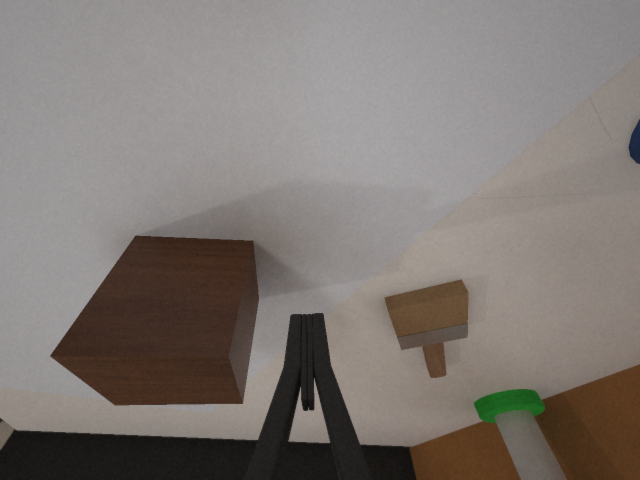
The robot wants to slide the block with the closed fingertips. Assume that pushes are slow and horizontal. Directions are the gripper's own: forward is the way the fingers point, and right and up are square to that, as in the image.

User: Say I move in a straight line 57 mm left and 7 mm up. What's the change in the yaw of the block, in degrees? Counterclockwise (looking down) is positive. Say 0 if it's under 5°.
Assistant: 27

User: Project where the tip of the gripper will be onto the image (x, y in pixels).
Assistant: (192, 319)

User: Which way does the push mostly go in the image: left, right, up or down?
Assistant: left
